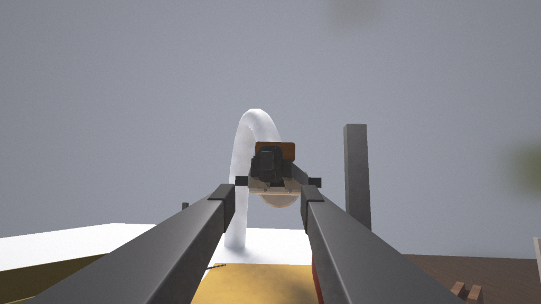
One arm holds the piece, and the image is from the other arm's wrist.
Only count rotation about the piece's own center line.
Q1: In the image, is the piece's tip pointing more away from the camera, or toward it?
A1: Toward
